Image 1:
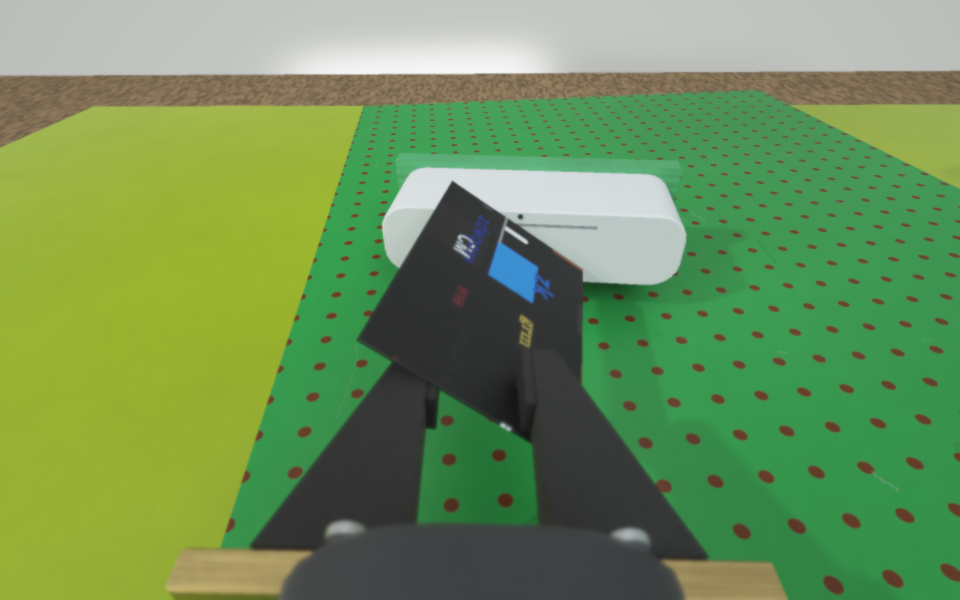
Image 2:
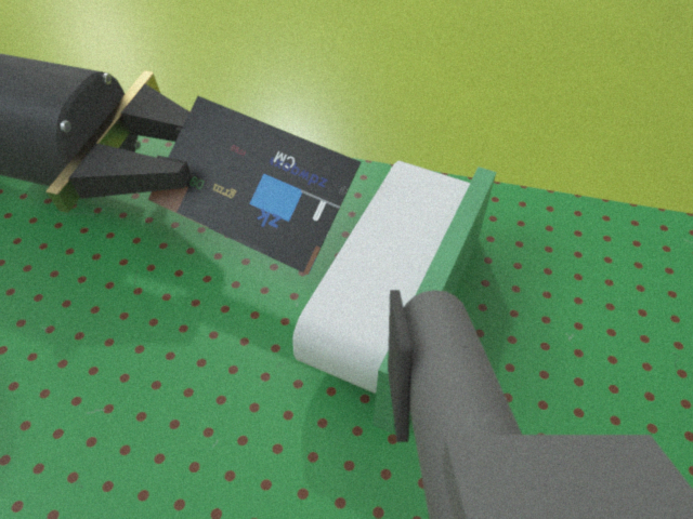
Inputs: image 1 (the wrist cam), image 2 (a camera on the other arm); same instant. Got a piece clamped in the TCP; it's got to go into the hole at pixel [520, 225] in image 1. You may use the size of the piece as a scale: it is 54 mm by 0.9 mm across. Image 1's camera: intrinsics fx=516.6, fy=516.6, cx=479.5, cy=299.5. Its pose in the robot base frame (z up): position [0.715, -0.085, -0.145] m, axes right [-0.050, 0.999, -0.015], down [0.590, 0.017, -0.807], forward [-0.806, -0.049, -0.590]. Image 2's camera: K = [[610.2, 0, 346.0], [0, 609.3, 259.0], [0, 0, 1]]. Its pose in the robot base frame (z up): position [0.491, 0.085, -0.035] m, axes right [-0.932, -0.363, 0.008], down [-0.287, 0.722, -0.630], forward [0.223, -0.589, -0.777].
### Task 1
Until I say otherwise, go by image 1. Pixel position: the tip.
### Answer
(518, 226)
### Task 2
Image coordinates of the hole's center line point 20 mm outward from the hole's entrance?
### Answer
(516, 253)
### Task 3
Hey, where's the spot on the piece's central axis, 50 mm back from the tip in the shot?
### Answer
(498, 309)
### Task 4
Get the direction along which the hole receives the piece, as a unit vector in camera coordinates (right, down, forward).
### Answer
[0.12, -0.59, 0.80]
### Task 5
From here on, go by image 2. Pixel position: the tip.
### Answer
(334, 218)
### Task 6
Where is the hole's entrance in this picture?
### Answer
(355, 233)
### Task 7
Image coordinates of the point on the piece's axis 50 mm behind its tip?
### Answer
(237, 175)
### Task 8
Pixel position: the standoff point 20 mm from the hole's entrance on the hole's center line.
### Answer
(314, 218)
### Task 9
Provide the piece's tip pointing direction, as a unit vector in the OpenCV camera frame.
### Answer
[0.88, 0.40, -0.25]
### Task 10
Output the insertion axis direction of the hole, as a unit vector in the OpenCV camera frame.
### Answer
[0.91, 0.34, -0.26]
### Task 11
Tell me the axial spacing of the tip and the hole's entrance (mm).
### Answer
10 mm
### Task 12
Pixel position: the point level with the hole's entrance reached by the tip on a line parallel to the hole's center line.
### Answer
(356, 225)
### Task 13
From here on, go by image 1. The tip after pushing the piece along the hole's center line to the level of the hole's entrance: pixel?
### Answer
(520, 213)
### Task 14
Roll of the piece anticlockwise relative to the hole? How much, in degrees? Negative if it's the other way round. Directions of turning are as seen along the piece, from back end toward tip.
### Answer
-33
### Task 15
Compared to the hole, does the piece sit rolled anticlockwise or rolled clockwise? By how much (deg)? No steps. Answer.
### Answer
Clockwise, 33°
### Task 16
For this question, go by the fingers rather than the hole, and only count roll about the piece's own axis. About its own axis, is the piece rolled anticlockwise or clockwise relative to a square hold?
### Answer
Clockwise
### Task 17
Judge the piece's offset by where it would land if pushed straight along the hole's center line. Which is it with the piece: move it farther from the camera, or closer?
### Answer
Move it farther from the camera, 5 mm.
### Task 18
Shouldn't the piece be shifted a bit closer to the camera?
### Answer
No
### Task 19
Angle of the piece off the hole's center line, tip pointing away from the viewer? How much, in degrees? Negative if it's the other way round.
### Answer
3
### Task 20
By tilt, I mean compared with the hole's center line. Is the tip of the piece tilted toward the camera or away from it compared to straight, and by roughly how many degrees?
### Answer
Away from the camera, 3°
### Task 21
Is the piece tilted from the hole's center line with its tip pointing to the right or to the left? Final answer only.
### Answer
Right
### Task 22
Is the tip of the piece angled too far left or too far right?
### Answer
Too far right
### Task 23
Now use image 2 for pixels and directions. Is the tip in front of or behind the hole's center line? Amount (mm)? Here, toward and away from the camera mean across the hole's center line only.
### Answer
In front, 4 mm
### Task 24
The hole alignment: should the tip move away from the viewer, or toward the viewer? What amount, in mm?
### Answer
Away, 4 mm
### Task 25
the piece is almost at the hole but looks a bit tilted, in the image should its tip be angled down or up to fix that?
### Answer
its tip should be angled up.
